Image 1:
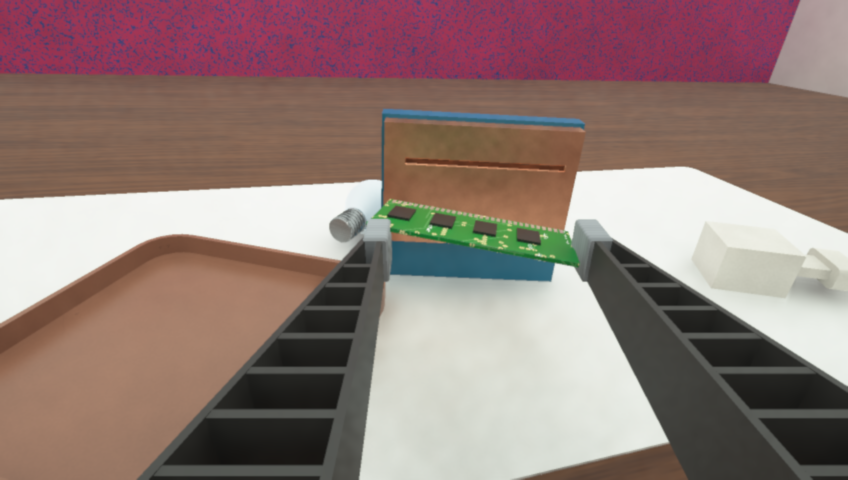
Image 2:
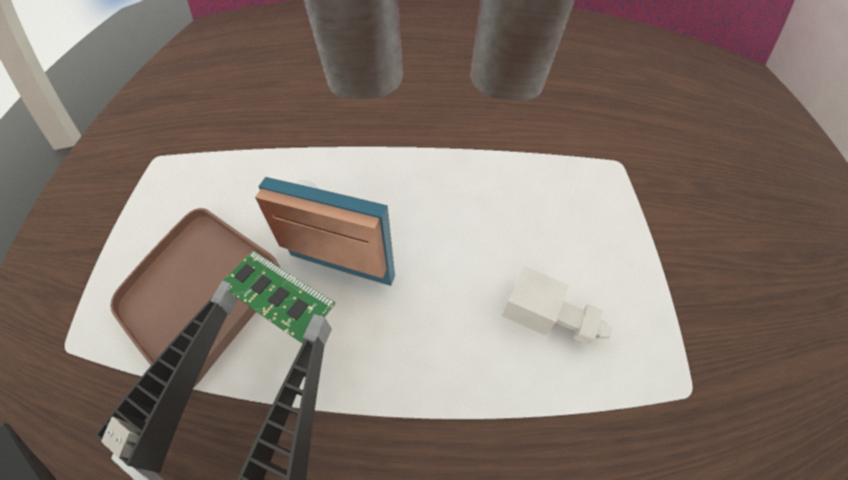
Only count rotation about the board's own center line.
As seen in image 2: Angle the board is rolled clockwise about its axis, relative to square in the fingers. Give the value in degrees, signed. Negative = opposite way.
8
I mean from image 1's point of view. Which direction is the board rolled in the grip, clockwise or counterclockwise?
Clockwise
